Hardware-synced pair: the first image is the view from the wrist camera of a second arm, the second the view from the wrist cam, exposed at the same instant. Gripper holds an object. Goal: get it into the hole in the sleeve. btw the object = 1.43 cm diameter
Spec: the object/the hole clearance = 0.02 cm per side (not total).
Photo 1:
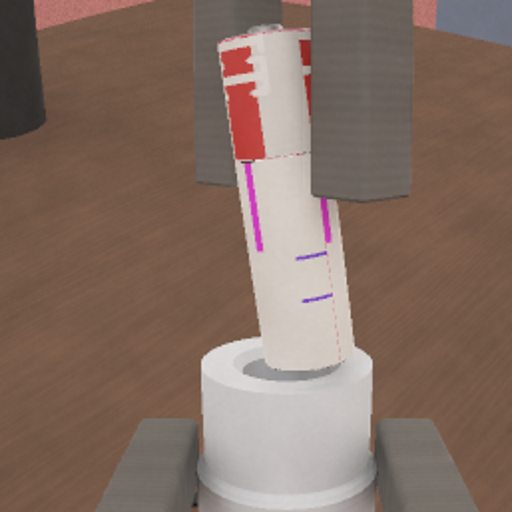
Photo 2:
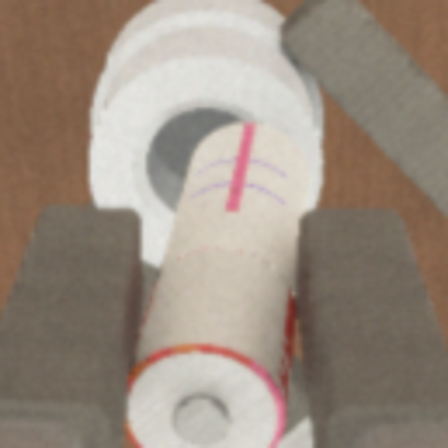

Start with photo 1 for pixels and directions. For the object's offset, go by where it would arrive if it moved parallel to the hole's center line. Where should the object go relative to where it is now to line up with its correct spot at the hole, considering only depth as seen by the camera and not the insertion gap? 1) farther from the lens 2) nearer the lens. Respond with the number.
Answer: 1
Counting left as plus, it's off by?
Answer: -4 mm
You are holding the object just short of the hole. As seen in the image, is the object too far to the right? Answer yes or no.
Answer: Yes
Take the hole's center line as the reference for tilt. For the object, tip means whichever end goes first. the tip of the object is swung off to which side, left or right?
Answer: right
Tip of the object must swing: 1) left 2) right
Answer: 1
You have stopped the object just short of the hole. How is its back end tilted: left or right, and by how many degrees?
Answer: Left, 8°
